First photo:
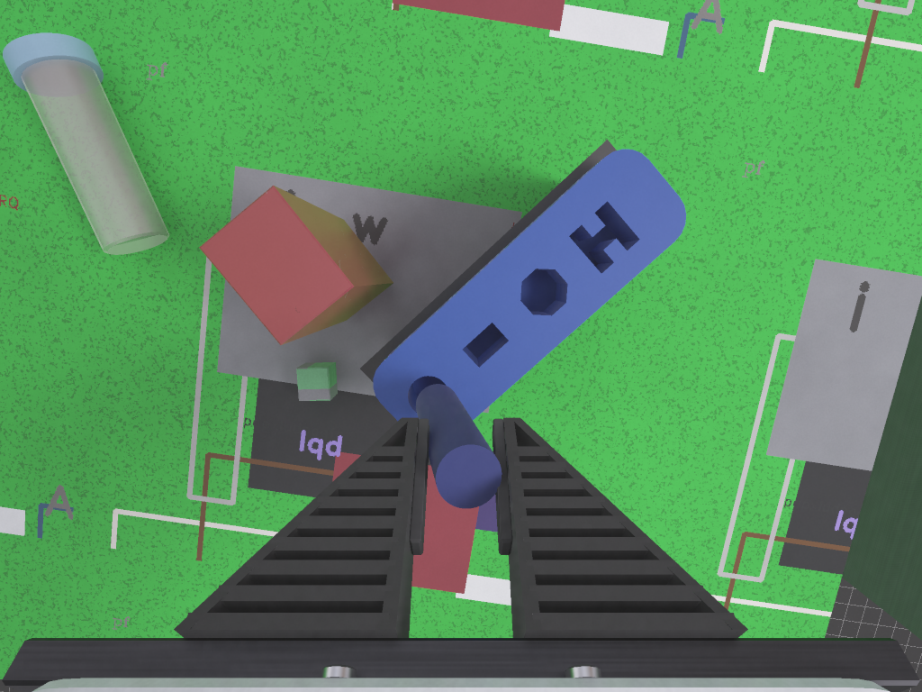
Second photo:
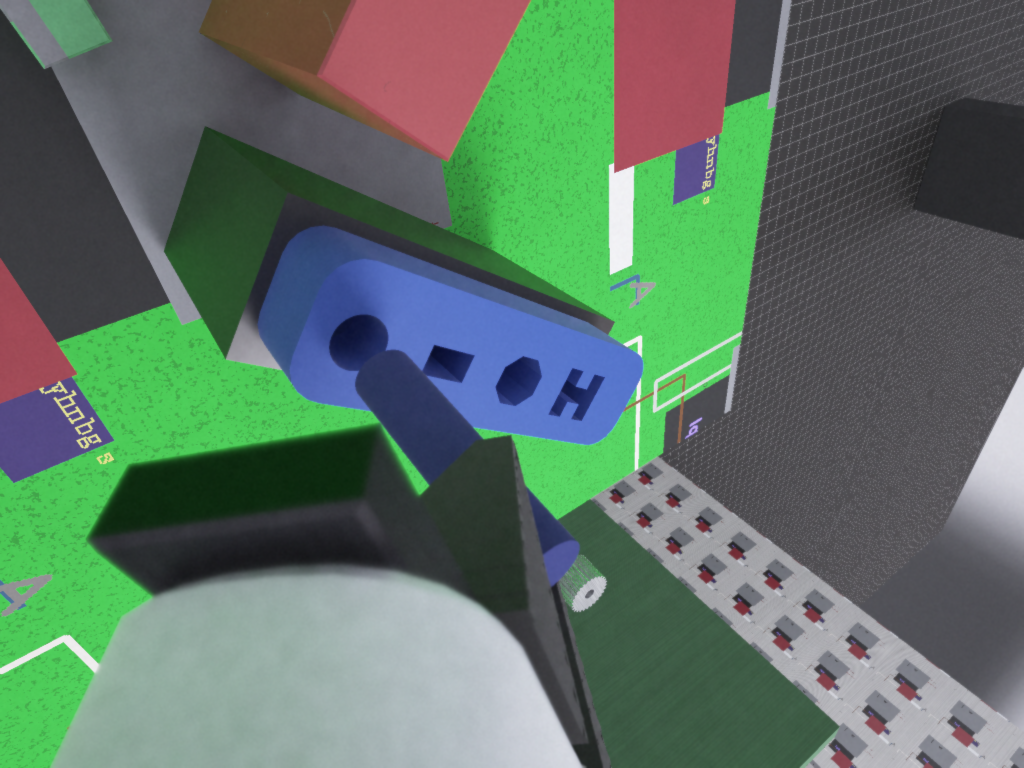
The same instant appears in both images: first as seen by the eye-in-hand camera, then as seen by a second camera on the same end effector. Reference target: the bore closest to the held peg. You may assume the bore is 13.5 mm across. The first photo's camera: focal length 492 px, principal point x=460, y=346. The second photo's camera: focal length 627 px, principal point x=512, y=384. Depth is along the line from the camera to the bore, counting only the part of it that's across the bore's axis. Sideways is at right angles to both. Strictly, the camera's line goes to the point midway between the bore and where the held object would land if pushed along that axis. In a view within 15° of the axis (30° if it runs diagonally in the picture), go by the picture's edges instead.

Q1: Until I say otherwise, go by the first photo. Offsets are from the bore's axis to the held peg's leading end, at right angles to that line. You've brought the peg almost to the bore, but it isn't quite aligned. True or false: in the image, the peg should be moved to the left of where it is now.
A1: True

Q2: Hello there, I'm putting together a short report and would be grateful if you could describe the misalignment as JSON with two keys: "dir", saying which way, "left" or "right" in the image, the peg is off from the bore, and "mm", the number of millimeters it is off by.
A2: {"dir": "right", "mm": 3}

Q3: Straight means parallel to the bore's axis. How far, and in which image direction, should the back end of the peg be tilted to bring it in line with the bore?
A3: 9° to the left

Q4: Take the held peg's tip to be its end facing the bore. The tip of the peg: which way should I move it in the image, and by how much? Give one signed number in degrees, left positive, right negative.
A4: -9°

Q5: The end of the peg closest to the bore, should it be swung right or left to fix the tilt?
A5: It should be swung right.
